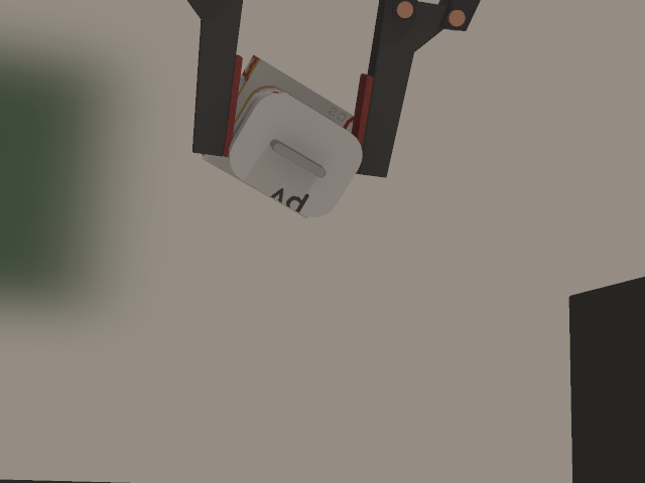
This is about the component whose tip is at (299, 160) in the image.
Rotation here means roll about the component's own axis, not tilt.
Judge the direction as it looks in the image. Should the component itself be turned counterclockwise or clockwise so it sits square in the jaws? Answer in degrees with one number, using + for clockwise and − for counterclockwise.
-23
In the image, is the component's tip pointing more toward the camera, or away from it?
toward
